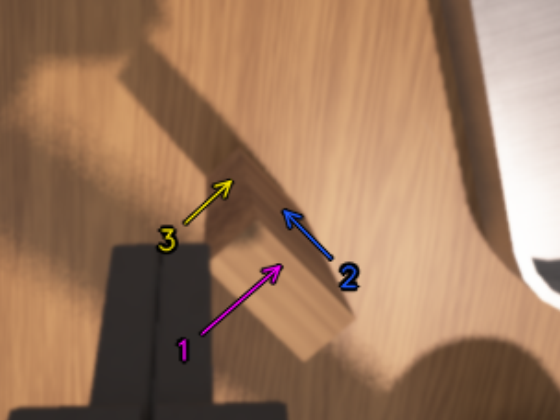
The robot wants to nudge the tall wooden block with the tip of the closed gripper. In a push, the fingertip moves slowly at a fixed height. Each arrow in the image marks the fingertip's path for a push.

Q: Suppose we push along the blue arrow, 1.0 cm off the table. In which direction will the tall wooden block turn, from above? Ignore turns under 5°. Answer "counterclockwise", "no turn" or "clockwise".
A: counterclockwise
